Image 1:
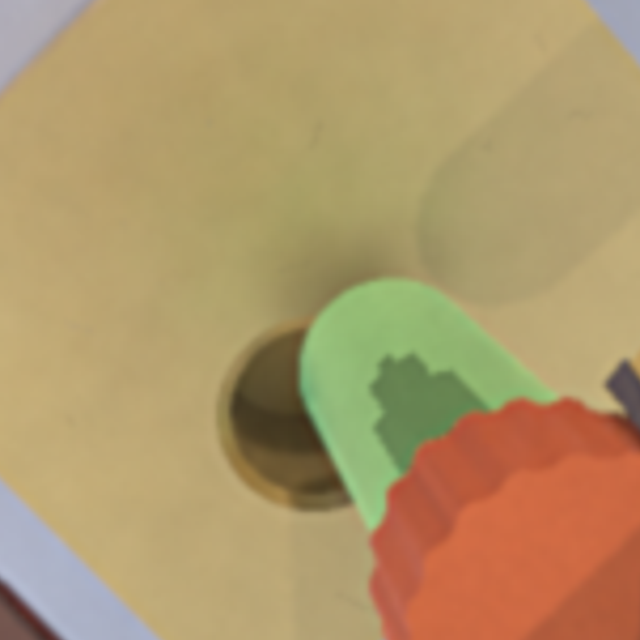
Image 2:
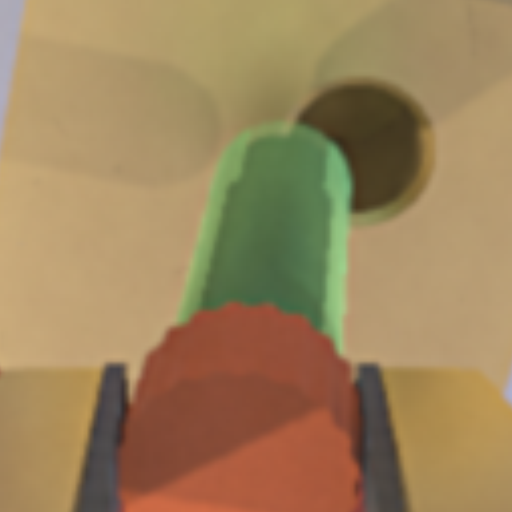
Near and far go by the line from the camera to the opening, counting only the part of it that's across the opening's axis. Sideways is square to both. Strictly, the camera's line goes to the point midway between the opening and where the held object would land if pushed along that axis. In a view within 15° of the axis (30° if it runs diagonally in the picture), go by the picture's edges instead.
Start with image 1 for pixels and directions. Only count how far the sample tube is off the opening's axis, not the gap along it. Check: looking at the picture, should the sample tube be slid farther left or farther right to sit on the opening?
Farther left
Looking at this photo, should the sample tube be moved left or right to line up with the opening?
It should be moved left.
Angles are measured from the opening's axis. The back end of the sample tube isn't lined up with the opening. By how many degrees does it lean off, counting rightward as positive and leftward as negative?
+2°
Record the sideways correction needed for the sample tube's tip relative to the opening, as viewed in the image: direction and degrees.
Right, 2°
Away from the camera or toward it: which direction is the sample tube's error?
Toward the camera.
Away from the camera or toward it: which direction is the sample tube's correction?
Away from the camera.
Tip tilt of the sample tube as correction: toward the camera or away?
As correction, the tip should be tilted 2° toward the camera.
